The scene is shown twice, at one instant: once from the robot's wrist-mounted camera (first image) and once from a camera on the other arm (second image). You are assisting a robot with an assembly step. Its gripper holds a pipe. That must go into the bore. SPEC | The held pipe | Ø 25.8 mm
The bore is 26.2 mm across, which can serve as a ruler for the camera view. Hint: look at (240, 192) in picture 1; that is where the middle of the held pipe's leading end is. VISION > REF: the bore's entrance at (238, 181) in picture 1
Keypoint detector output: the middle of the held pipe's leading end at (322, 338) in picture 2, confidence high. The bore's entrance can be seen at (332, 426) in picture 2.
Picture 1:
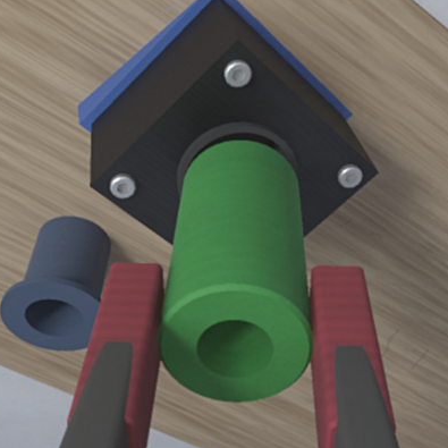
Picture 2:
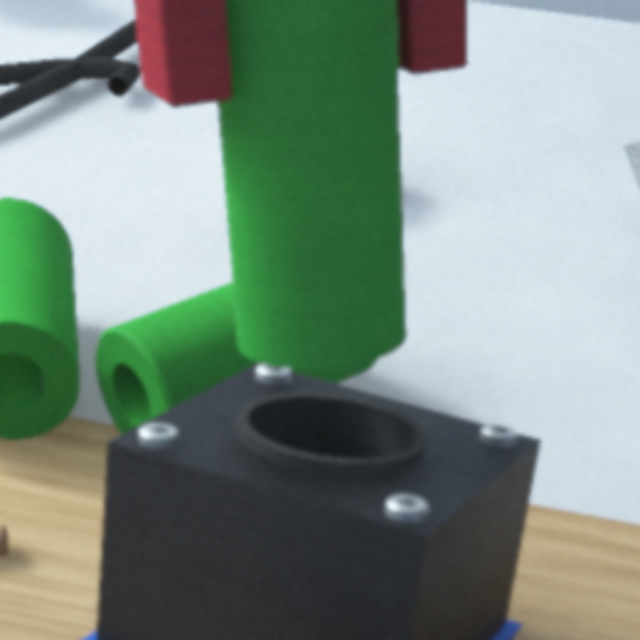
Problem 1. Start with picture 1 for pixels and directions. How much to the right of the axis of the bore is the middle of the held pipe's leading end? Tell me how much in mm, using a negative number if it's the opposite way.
-0.3

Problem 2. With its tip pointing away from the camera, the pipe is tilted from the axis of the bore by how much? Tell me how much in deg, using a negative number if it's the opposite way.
4

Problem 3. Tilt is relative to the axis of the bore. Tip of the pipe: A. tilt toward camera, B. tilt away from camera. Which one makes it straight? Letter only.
A

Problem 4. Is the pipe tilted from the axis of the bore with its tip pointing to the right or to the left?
right

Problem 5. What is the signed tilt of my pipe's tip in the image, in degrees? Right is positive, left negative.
10°

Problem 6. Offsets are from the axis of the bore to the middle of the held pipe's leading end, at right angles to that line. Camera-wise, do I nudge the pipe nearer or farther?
farther

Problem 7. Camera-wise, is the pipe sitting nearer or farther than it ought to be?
nearer
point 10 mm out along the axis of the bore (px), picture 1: (245, 203)
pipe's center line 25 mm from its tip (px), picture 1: (238, 257)
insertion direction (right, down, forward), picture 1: [-0.16, -0.53, 0.84]
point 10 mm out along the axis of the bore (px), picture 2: (340, 363)
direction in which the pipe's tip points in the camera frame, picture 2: [0.05, 0.84, 0.54]
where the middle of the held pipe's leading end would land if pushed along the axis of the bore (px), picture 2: (312, 415)
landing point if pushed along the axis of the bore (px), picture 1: (232, 165)

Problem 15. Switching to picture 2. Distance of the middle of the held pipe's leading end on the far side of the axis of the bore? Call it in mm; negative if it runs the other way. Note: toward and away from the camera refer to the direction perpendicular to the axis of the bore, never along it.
3.6

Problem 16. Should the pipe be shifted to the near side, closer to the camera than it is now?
Yes
